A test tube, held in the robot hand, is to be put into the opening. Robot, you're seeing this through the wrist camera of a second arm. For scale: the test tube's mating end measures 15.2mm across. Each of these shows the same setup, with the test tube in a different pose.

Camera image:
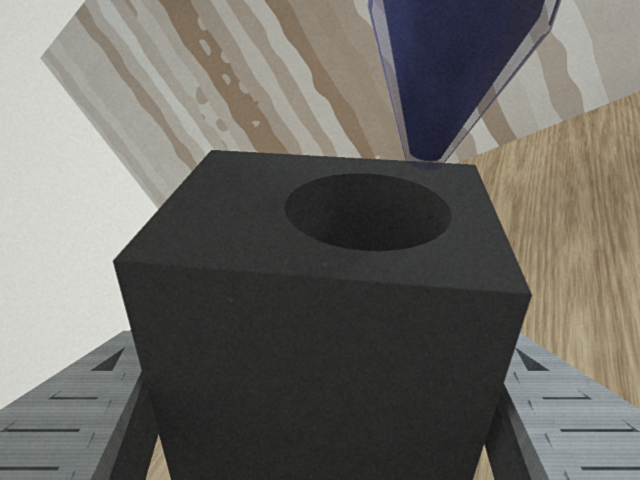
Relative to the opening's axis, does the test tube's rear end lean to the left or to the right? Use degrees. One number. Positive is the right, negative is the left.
4

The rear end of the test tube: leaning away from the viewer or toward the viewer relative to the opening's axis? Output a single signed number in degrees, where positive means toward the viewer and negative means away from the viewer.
4

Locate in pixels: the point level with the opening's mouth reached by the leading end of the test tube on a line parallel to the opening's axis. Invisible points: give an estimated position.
[416, 214]

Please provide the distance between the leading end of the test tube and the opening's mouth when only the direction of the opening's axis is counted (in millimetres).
6 mm

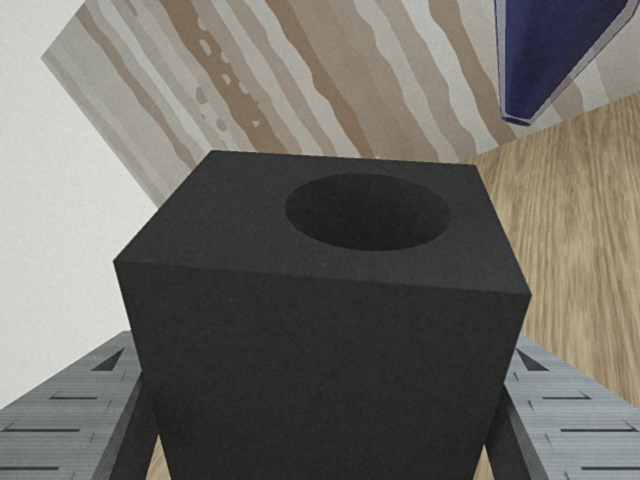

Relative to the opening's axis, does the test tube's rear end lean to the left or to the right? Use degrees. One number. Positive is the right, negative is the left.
8

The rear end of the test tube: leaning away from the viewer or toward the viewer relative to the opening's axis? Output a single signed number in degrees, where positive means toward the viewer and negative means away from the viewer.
-4

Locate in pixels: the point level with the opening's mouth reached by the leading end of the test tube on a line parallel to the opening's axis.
[505, 165]

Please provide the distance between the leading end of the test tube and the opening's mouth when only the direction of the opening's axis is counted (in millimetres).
6 mm

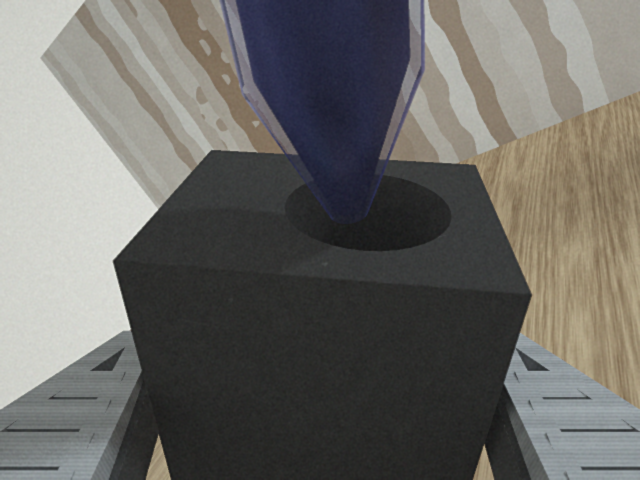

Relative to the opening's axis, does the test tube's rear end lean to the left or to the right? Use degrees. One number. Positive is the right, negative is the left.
-8

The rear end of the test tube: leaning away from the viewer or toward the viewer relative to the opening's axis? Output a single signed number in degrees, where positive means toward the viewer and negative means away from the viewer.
5

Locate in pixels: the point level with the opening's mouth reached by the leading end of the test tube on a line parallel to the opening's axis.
[347, 229]

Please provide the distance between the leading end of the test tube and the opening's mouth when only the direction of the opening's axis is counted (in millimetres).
2 mm

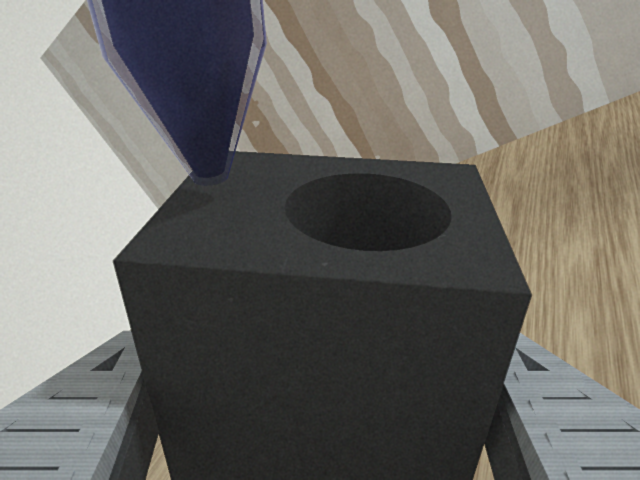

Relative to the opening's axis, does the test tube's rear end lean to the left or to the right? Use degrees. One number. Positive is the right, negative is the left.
-3

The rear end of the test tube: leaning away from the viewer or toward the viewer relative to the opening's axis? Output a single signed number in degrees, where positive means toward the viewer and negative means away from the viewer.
1

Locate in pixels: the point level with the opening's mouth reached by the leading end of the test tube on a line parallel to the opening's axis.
[213, 198]

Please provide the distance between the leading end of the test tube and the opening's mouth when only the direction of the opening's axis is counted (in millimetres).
3 mm

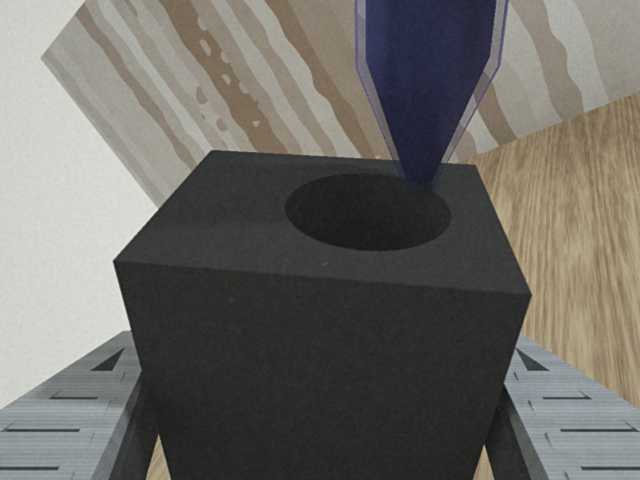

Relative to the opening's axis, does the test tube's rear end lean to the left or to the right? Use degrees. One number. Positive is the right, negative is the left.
-4

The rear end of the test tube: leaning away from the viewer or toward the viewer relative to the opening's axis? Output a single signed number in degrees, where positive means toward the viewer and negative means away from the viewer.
-3

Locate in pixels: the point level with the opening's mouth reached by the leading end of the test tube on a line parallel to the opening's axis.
[418, 187]

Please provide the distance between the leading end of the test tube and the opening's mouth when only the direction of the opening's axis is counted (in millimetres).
0 mm

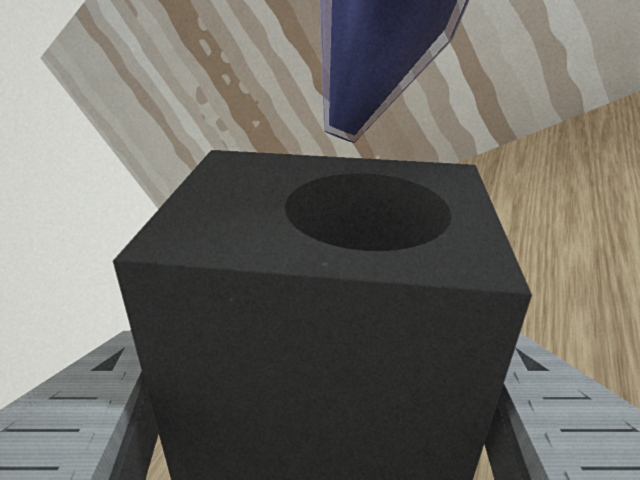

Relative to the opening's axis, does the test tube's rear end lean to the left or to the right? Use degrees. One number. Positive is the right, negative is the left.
19

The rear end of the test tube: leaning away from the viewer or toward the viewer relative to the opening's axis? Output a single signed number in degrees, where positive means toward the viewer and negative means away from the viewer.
-16

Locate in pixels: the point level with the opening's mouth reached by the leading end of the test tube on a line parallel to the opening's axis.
[337, 184]

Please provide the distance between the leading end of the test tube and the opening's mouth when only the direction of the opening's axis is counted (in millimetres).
6 mm

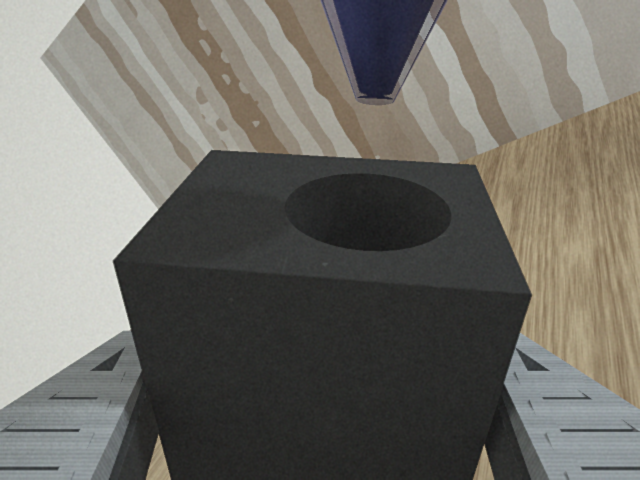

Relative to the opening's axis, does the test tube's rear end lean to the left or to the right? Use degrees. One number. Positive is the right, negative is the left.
0

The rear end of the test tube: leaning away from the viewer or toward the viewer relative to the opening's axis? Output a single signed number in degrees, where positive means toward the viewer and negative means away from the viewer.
0

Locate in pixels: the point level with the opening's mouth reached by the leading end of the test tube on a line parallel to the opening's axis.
[367, 206]

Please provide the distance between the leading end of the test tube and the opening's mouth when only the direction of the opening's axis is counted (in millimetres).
12 mm

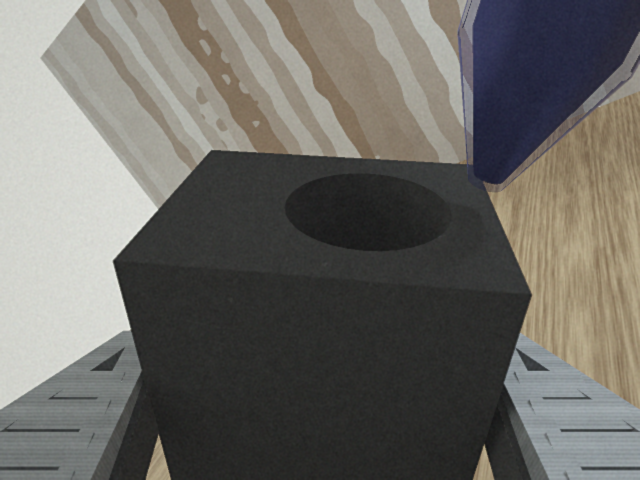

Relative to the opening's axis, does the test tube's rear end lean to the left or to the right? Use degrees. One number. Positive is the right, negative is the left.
9

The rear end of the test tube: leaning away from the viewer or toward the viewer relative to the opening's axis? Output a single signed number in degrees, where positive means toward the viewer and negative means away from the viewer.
3

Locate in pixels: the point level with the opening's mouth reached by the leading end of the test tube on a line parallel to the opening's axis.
[479, 211]

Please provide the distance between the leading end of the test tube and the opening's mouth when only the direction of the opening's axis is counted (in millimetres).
3 mm
